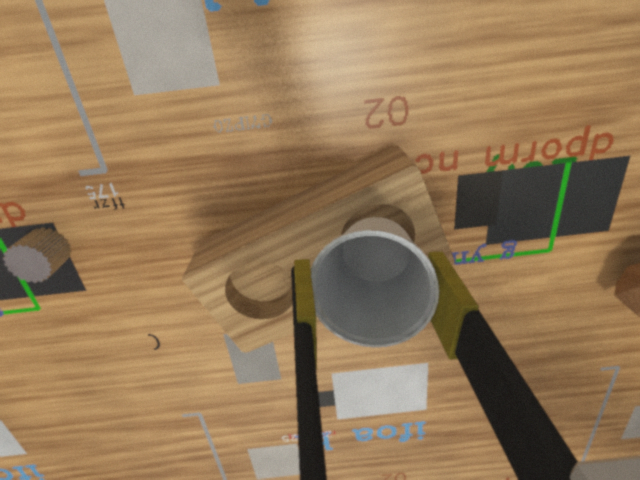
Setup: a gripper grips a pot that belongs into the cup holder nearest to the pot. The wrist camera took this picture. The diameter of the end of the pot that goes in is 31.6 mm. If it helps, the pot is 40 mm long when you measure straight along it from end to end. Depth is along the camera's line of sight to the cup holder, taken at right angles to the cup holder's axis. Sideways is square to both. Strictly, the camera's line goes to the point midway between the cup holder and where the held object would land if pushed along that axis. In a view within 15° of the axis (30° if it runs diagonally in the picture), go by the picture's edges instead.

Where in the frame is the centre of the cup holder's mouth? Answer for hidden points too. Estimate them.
(377, 238)
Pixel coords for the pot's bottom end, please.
(376, 251)
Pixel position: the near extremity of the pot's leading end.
(365, 218)
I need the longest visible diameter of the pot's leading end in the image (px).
71 px
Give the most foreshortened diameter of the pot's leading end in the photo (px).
65 px
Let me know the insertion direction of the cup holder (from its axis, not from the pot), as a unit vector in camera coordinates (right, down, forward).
[-0.05, -0.47, 0.88]
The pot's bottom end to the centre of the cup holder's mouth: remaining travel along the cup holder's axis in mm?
14 mm
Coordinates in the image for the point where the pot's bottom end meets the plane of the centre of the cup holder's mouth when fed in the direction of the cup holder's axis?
(370, 236)
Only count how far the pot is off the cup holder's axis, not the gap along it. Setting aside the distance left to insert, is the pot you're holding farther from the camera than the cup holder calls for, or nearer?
Nearer
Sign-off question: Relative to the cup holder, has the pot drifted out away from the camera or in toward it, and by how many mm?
In toward the camera, 3 mm
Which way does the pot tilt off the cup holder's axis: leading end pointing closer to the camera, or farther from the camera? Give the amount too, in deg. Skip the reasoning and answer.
farther, 12.5°
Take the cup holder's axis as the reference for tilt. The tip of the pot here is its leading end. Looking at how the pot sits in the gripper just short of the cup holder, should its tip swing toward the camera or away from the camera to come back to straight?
Its tip should swing 12.5° toward the camera.
